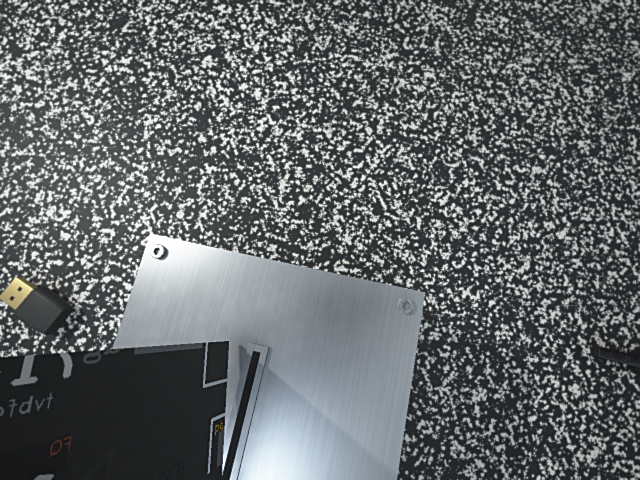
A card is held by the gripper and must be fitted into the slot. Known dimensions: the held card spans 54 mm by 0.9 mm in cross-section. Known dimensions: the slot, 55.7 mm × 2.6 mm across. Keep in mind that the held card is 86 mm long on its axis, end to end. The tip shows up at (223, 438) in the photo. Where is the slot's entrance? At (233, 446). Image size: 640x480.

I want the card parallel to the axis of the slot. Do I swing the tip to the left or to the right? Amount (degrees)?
left, 13 deg

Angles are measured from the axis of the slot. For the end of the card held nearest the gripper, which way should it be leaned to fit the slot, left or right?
right

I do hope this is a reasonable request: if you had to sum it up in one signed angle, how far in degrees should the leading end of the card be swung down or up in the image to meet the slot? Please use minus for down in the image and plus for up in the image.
+4°

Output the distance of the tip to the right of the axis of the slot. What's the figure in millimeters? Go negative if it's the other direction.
-1.9

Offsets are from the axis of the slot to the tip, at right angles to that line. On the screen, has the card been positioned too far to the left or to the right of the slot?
It has been positioned too far to the left.

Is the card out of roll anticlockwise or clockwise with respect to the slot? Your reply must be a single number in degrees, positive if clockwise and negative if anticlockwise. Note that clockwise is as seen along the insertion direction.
-15

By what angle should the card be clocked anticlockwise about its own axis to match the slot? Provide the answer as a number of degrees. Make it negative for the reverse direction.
-15

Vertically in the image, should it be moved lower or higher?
Lower

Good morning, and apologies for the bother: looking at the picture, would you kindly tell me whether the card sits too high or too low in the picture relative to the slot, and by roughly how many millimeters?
Too high, by 3.7 mm

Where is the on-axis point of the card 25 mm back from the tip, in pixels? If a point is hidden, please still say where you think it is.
(155, 476)

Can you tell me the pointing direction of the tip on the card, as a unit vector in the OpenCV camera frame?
[0.30, 0.26, 0.92]

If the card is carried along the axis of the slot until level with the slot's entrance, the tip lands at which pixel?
(228, 432)
